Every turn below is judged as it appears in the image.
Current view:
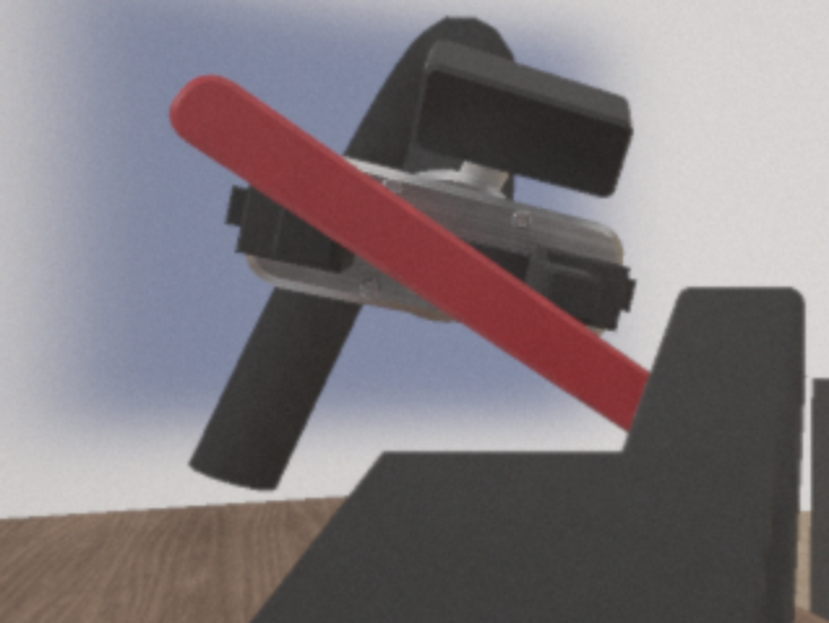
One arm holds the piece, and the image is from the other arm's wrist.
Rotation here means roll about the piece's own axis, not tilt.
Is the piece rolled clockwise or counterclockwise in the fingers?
clockwise
